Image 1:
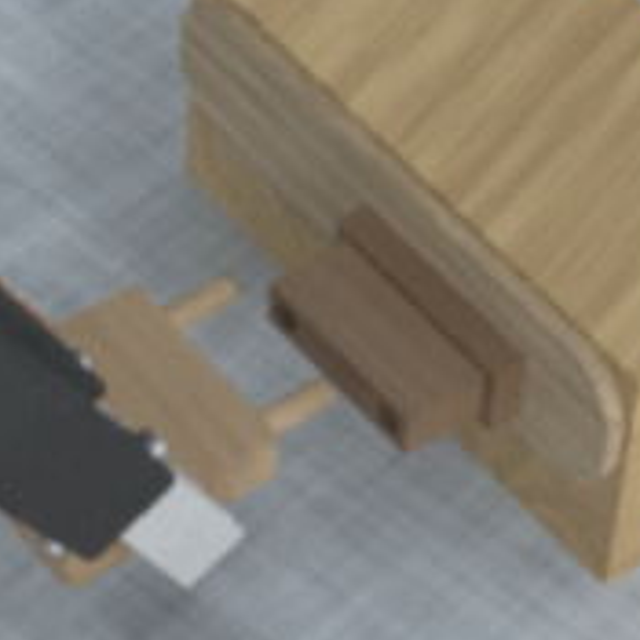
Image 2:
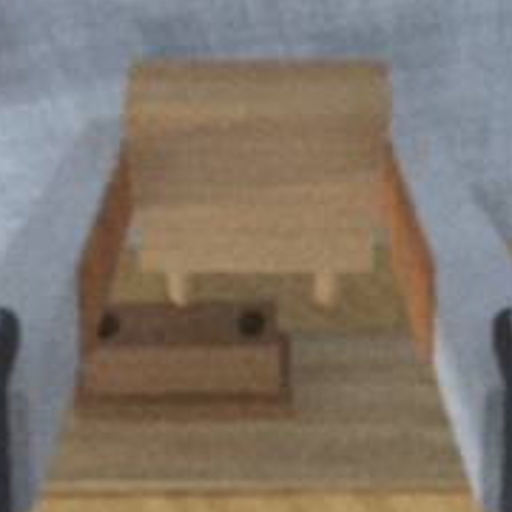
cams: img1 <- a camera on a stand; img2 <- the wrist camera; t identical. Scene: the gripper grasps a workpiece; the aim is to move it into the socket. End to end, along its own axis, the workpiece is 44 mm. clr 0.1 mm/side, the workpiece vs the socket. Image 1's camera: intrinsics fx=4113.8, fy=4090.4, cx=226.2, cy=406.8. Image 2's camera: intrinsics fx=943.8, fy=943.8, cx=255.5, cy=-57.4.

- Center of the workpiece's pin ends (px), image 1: (278, 337)
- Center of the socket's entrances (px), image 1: (336, 368)
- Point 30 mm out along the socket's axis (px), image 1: (148, 475)
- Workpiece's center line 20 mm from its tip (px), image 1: (153, 406)
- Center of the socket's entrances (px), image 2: (178, 324)
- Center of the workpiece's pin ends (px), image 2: (255, 294)
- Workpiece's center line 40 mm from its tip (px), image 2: (255, 106)
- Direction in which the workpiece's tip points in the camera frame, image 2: [0.00, 0.80, 0.60]
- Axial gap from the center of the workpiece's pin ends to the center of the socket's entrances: 0.5 mm
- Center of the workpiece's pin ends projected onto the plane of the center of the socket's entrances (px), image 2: (256, 296)
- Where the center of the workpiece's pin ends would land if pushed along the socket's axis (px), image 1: (281, 336)

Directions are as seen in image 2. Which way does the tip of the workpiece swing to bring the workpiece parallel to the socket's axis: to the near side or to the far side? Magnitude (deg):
Far side, 1°

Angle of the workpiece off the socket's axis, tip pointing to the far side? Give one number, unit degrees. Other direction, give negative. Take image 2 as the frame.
-1

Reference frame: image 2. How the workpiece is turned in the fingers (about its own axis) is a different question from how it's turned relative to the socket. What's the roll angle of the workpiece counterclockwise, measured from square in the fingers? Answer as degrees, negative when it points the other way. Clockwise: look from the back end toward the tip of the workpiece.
0

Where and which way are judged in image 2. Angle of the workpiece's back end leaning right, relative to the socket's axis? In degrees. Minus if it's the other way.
2

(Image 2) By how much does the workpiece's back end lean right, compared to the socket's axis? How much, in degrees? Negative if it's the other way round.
2

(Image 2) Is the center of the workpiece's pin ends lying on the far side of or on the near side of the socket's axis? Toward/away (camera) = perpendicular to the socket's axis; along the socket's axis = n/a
Far side

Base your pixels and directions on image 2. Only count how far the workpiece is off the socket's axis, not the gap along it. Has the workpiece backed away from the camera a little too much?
Yes
